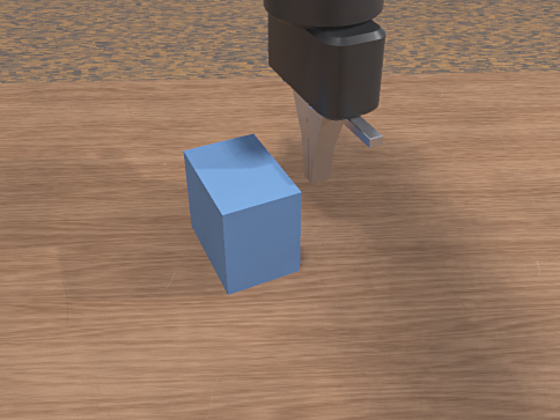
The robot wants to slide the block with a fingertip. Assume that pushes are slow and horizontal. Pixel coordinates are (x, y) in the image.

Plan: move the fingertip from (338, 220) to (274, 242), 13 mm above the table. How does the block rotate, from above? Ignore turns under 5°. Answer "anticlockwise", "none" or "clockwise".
clockwise
